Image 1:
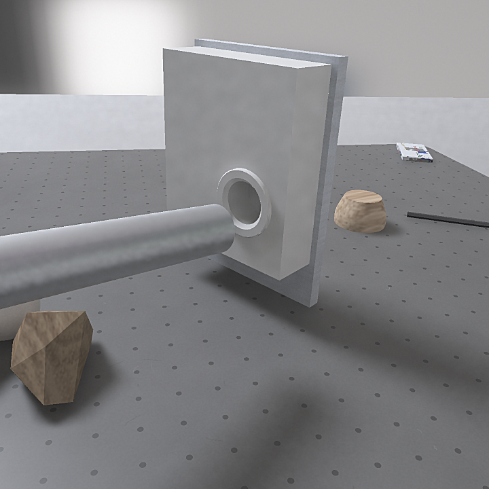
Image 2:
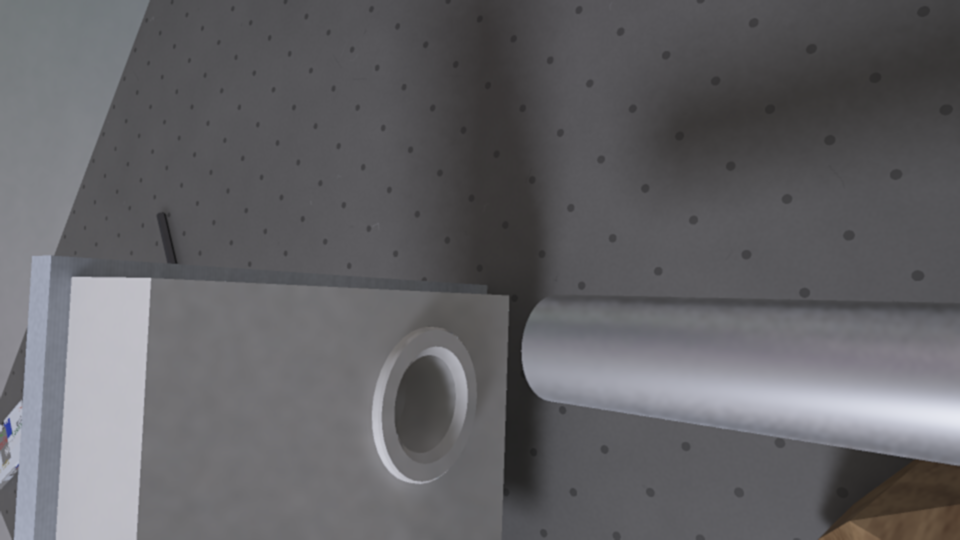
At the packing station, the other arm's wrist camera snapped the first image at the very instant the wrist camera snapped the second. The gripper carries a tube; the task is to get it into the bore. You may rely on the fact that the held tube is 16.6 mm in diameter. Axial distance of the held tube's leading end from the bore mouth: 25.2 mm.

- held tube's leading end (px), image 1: (216, 228)
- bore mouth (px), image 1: (241, 204)
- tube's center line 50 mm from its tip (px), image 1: (85, 255)
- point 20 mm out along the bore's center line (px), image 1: (203, 217)
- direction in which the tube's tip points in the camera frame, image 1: [0.66, -0.16, 0.74]
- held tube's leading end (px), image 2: (556, 347)
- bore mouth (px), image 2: (433, 404)
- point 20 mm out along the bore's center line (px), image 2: (529, 418)
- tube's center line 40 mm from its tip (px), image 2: (831, 371)
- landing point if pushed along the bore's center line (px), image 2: (431, 338)
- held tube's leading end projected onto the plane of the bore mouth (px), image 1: (264, 209)
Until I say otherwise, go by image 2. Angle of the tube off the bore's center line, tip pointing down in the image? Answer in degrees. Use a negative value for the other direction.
-1
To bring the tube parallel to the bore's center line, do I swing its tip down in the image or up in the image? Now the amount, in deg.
down, 1°
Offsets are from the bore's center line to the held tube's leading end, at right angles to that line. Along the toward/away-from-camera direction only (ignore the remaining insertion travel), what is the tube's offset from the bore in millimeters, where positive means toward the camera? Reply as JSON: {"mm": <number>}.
{"mm": 2.9}
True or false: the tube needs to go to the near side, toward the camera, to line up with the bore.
False
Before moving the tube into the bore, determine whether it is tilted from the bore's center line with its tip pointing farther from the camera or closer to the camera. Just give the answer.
farther
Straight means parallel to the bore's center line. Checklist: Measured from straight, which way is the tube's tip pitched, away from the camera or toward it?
The tip is pitched 9° away from the camera.
